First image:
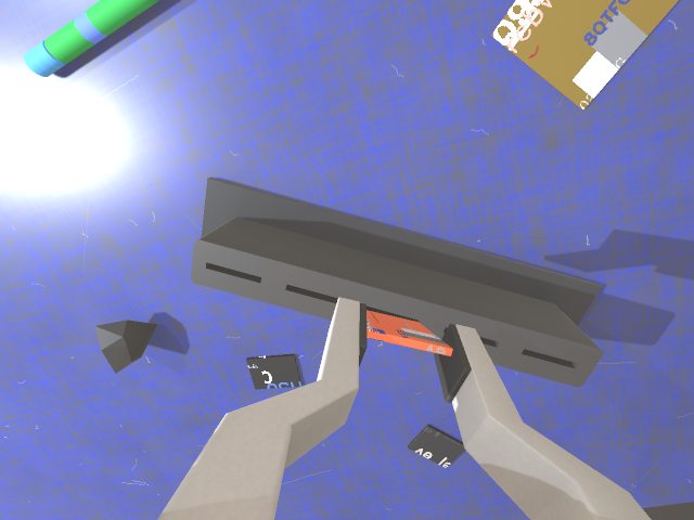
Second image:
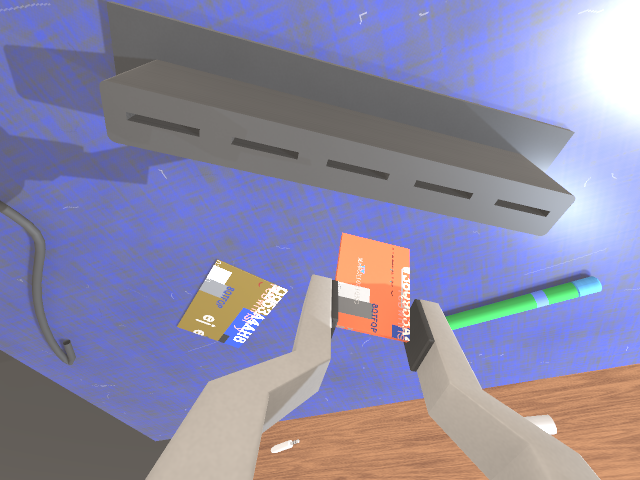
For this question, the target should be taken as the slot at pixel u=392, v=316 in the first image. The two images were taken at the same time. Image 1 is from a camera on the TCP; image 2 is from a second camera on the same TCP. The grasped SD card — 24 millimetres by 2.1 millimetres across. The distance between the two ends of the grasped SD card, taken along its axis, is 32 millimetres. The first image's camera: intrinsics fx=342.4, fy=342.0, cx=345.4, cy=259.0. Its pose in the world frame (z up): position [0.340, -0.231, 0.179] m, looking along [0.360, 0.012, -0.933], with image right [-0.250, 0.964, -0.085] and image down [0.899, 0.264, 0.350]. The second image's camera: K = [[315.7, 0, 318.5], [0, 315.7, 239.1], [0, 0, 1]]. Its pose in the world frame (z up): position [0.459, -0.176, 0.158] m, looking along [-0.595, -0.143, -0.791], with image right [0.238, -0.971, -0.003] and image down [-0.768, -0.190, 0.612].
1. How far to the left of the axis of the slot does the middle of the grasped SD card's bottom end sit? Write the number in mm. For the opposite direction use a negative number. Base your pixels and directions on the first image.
2.8
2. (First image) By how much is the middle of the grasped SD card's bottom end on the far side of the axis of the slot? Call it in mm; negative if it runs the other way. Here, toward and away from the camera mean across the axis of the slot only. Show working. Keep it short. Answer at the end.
The first image: leading end at [385, 317], slot at [392, 316]
The second image: leading end at [375, 242], slot at [358, 170]
Let g be the gap along the axis, d the offset away from the first image's camera, and s the offset to the right in the first image
s ≈ -2.8 mm
In the first image it looks 0.3 mm out along the axis: 0.5 g + 0.87 d + 0.02 s = 0.3
In the second image it looks 25.2 mm out along the axis: 0.44 g - 0.89 d - 0.14 s = 25.2
Solving: g = 26.5 mm, d = -14.8 mm
Answer: -14.8
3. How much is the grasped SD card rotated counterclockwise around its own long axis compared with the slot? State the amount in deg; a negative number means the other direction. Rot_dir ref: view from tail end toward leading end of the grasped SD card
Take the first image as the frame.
1
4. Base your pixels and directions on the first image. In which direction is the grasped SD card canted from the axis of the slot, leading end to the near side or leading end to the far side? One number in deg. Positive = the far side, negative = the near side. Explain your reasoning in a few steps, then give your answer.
Leading end at [385, 317]
30 mm back along its center line: [406, 341]
If it were straight, that would be at [387, 373]
The difference has a component of 27.9 px to the near side
At about 3.14 px/mm, that's 27.9 / 3.14 = 8.9 mm
Its tail end leans asin(8.9 / 30) = 17° that way, so its leading end points to the far side
Answer: 17
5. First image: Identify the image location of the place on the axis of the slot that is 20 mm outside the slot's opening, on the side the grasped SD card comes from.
[394, 342]
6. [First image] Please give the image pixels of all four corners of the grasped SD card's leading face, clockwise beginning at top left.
[353, 306], [418, 322], [417, 327], [351, 312]
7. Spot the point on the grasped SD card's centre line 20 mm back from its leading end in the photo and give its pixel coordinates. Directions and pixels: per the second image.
[371, 295]
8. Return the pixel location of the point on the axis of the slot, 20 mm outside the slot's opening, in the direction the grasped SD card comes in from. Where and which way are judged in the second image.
[363, 196]
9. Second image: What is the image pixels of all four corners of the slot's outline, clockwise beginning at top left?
[328, 159], [389, 173], [387, 180], [326, 166]
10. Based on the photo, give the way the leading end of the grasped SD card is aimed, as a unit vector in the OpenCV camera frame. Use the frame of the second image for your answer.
[0.15, -0.82, 0.55]
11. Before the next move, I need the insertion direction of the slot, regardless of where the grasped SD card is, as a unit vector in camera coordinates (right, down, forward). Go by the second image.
[0.00, -0.61, 0.79]
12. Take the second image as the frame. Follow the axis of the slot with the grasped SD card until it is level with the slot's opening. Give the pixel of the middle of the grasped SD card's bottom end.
[366, 202]
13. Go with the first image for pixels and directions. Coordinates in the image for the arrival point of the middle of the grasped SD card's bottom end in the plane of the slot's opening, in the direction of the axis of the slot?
[383, 285]
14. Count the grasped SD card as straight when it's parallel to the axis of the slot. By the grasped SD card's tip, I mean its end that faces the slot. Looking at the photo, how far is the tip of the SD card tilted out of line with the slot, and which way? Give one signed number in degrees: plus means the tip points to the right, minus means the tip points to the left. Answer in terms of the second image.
13°
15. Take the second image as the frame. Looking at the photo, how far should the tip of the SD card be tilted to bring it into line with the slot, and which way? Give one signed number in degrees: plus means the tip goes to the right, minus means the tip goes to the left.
-13°
